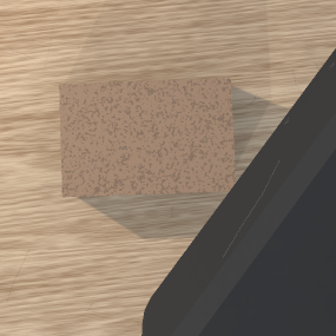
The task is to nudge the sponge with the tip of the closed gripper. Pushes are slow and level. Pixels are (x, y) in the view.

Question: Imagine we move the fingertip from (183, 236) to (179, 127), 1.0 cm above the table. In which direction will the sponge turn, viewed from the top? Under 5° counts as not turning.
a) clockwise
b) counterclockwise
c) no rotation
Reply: b
